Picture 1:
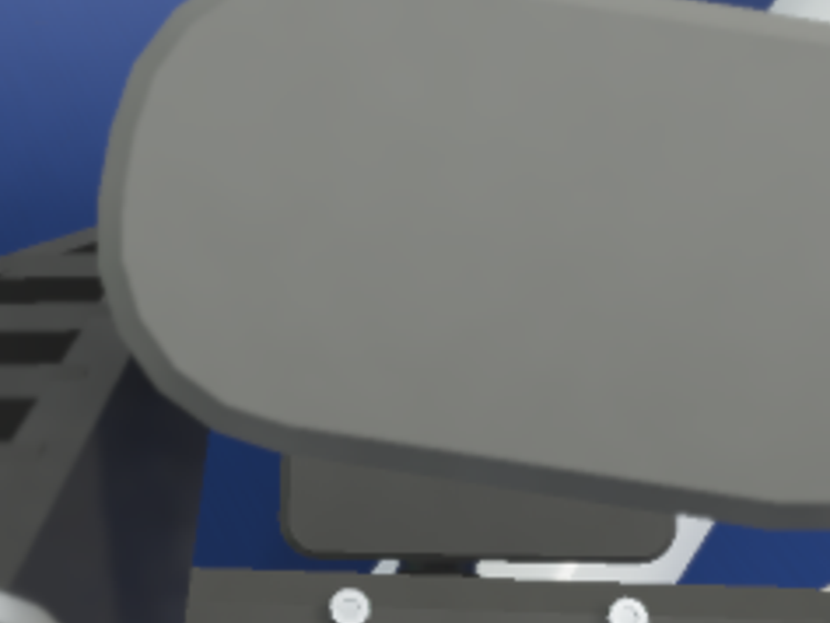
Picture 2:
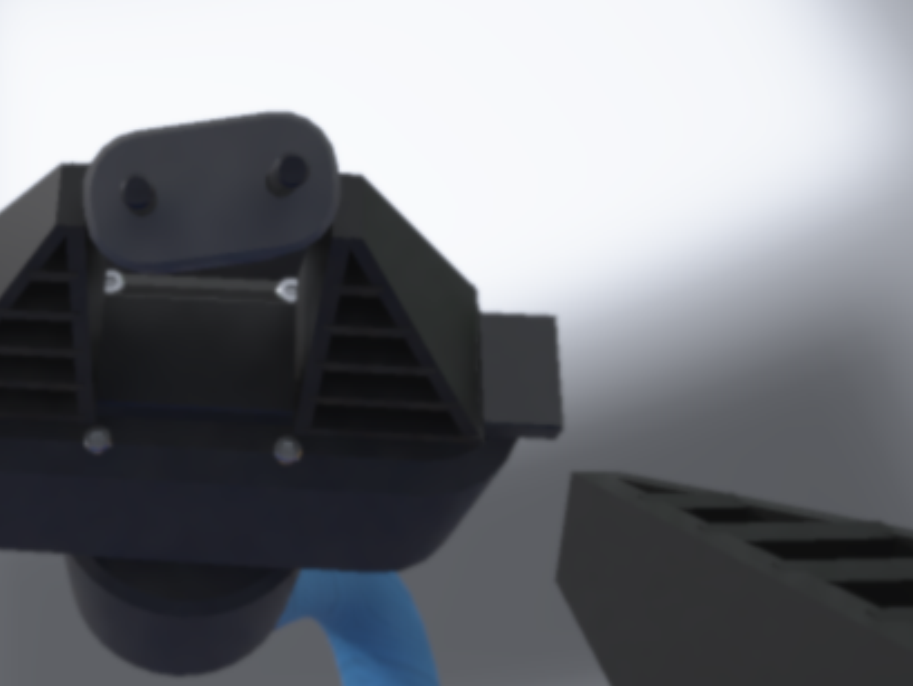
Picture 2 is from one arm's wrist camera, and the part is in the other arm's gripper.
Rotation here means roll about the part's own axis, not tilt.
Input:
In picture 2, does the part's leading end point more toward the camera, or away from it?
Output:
Toward

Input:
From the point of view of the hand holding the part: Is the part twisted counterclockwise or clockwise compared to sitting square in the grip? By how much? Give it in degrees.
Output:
10.1 degrees clockwise

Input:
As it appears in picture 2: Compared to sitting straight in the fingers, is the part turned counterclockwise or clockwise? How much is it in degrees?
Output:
10.1 degrees counterclockwise

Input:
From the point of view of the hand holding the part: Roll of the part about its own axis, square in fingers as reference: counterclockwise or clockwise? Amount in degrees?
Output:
10.1 degrees clockwise
